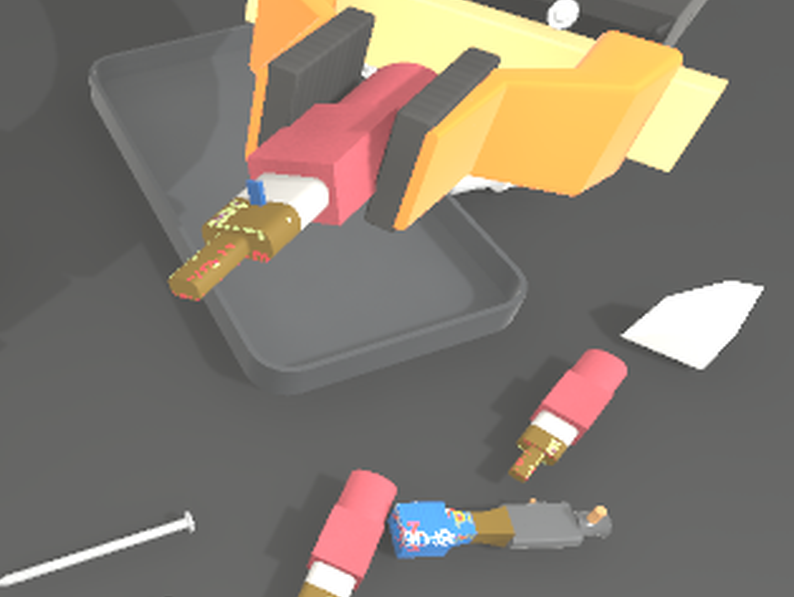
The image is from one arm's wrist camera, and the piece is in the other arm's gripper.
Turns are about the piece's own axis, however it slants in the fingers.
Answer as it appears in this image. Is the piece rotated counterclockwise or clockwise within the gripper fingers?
Counterclockwise
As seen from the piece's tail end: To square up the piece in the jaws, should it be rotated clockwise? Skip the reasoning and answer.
No
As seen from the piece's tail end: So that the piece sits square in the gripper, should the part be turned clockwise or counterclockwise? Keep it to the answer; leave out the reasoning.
Counterclockwise
